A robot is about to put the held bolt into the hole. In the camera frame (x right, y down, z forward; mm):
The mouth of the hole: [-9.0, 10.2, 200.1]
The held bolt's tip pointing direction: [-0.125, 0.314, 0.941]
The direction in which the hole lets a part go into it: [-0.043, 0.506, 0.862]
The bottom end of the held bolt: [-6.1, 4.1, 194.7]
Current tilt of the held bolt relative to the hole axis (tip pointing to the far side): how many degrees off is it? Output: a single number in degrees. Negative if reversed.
12

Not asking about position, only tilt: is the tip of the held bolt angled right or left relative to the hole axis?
Left

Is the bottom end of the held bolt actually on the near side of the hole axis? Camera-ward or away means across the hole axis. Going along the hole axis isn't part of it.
No

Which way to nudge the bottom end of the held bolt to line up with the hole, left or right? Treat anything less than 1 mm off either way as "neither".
Left
